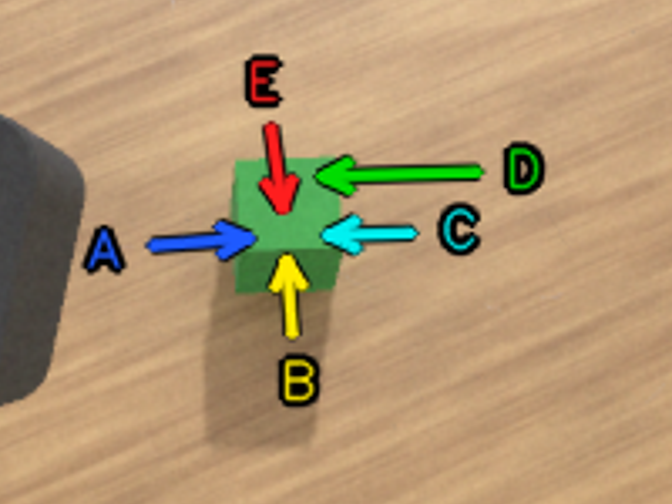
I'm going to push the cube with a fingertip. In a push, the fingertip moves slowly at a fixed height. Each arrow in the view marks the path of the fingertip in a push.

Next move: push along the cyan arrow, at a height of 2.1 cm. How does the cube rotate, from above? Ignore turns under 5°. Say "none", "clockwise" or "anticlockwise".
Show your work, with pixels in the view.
The push goes from (411, 233) to (328, 235).
In the view, it goes mostly left.
The center of mass is at (285, 226). Projected to the push's height, it's at (287, 211).
The push's line passes below the center of mass.
Pushing left, below the center of mass, turns it clockwise.
Answer: clockwise
